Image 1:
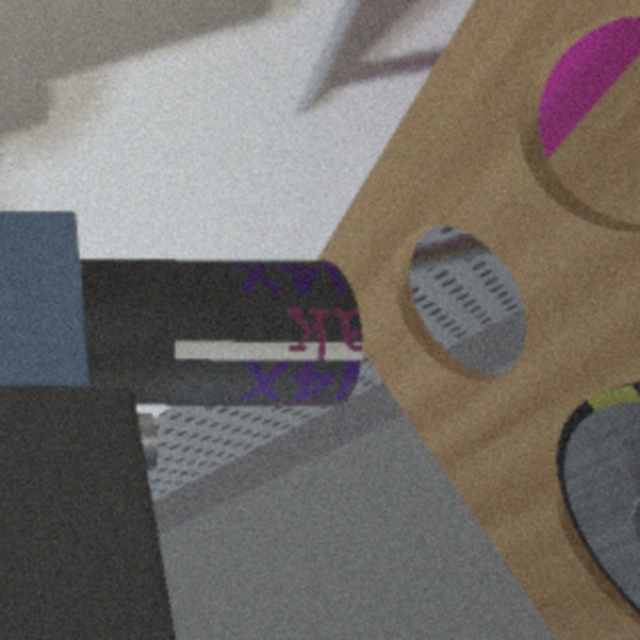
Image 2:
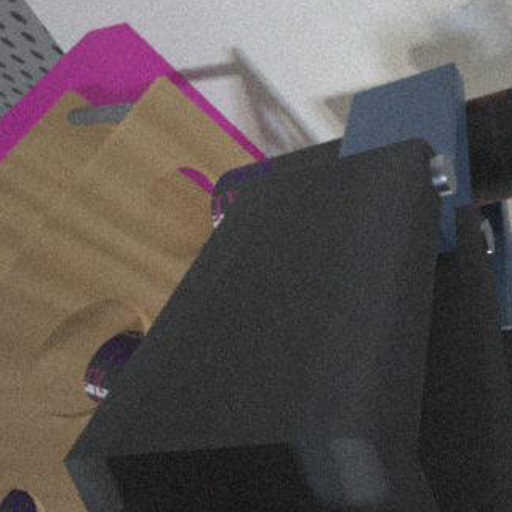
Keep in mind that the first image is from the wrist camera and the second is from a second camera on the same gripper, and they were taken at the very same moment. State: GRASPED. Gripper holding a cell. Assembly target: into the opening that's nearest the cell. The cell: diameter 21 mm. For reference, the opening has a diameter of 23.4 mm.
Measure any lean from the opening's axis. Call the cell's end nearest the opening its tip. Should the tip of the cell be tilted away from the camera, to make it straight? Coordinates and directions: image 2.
Yes
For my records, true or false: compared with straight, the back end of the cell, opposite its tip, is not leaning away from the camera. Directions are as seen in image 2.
False
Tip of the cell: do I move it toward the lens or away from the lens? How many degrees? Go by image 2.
Away from the lens, 6.9°
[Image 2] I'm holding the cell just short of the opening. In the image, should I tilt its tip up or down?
Up
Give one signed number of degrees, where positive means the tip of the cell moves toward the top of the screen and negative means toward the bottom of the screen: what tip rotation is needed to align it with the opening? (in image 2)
14.0
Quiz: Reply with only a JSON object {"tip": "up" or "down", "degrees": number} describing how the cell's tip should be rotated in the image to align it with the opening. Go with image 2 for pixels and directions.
{"tip": "up", "degrees": 14.0}
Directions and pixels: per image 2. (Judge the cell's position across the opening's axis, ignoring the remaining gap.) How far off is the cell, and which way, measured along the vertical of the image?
0.8 mm toward the top
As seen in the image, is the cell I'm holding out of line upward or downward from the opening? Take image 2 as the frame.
upward
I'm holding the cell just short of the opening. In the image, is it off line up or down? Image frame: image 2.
up
